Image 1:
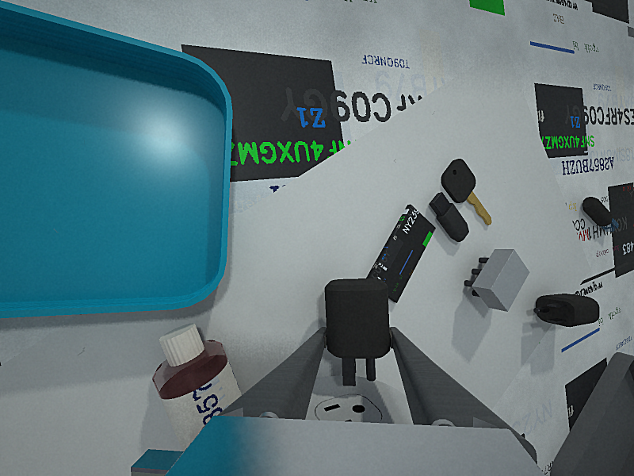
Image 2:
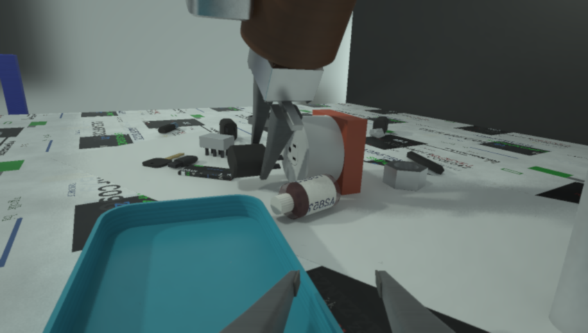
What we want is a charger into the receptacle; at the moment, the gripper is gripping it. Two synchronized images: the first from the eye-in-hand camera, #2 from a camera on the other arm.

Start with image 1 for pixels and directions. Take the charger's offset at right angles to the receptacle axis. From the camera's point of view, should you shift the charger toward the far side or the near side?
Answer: The near side
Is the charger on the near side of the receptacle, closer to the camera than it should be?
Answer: No
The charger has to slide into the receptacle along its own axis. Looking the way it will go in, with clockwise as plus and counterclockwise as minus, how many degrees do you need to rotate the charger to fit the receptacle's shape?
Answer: -30.9°
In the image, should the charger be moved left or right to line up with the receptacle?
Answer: Left
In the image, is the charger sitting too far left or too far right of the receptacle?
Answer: Right
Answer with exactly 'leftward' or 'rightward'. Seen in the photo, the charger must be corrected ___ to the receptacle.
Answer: leftward
